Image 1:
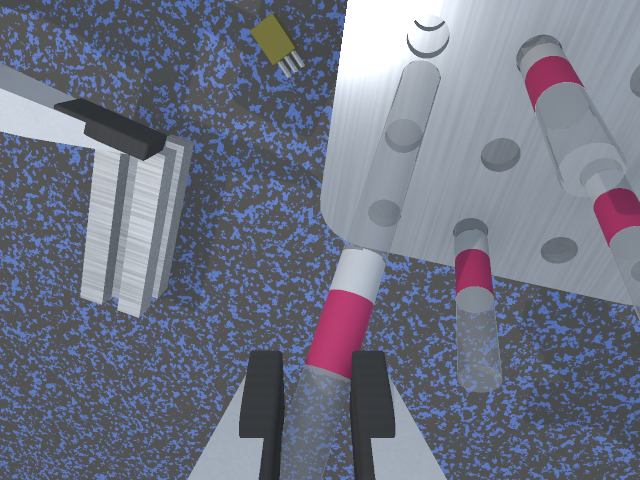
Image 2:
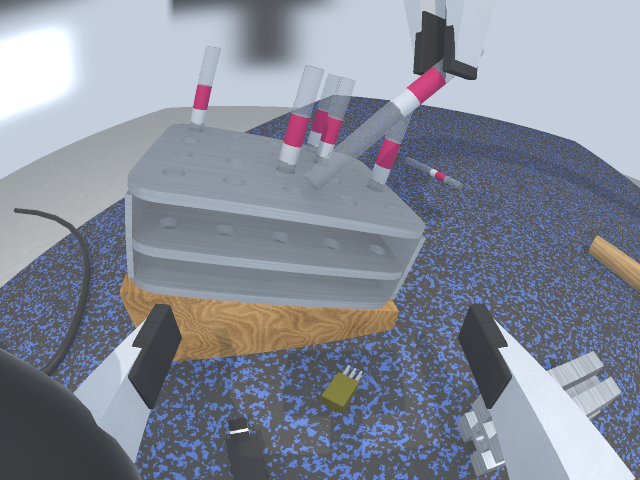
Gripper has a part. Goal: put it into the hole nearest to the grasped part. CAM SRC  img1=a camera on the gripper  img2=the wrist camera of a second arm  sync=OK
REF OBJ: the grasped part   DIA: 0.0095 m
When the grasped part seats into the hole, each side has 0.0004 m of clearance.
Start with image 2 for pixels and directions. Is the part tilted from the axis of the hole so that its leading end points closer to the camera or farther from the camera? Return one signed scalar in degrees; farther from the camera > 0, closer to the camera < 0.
-4
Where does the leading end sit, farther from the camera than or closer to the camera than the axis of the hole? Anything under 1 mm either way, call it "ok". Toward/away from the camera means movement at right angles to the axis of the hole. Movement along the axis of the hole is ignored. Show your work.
Image 2: leading end at [311, 183], hole at [293, 190]
Image 1: leading end at [422, 73], hole at [427, 37]
Let g be the gap along the axis, d the offset away from image 2's camera, and s the offset to the right in image 2
s ≈ 6.7 mm
In image 2 it looks 5.5 mm out along the axis: 0.93 g + 0.36 d - 0.01 s = 5.5
In image 1 it looks -0.4 mm across the axis (right is positive): 0.91 d - 0.42 s = -0.4
Solving: g = 5.0 mm, d = 2.7 mm
Answer: farther
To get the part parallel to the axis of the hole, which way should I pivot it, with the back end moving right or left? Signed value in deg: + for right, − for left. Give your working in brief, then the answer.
Leading end at [311, 183]
50 mm back along its center line: [395, 110]
If it were straight, that would be at [345, 76]
The difference has a component of 60.2 px right
At about 2.36 px/mm, that's 60.2 / 2.36 = 25.5 mm
Its back end leans asin(25.5 / 50) = 31° that way, so its leading end points left
Answer: -31
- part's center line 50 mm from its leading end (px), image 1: [364, 254]
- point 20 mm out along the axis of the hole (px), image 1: [425, 63]
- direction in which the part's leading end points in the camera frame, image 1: [0.32, -0.89, 0.34]
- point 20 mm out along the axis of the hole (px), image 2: [305, 149]
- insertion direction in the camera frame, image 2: [-0.29, 0.84, 0.47]
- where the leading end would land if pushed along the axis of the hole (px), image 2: [308, 192]
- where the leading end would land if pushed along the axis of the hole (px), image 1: [423, 66]
